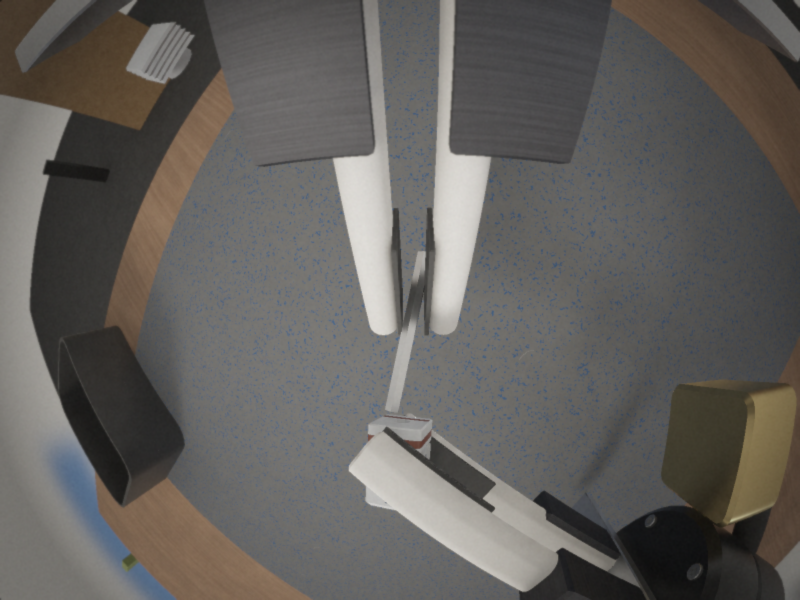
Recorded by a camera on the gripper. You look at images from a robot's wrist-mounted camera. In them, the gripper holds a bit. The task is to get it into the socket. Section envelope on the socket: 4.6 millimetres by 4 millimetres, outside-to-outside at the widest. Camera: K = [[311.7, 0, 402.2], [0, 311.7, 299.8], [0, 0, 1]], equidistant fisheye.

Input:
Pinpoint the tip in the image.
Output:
(391, 411)

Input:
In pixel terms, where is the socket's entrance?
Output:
(402, 421)

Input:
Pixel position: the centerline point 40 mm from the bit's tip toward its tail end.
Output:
(421, 269)

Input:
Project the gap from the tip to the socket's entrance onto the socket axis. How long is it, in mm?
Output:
2.0 mm

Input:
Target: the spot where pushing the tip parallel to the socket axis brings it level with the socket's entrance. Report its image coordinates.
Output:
(391, 418)

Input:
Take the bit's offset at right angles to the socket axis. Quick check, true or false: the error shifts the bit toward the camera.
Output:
False

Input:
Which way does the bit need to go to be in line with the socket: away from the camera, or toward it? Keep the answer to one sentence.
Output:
It needs to go toward the camera.

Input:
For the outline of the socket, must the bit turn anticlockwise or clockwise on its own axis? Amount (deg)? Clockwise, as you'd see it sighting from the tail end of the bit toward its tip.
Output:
Hard to tell from this view: somewhere between 26.0 deg clockwise and 5.0 deg anticlockwise. A closer look or another angle would help.

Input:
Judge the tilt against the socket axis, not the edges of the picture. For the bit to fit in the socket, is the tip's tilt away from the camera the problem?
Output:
Yes
